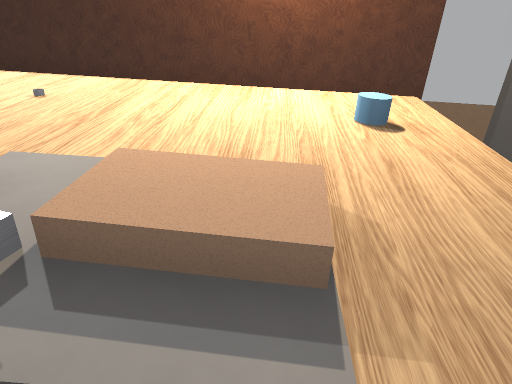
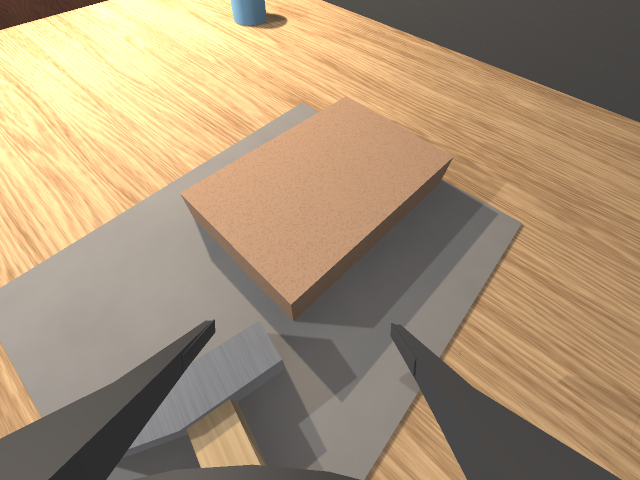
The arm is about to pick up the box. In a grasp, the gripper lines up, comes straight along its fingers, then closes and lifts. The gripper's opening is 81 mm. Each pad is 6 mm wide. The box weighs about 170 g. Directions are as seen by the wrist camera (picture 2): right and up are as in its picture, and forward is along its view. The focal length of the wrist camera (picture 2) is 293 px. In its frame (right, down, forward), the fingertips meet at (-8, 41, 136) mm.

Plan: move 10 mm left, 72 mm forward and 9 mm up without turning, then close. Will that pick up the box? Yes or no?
No

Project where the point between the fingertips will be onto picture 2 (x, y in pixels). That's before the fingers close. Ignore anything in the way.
(295, 284)

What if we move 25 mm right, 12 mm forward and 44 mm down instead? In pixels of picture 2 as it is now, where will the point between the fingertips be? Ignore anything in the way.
(353, 408)

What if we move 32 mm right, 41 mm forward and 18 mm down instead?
(359, 336)

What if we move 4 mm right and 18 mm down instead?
(311, 366)
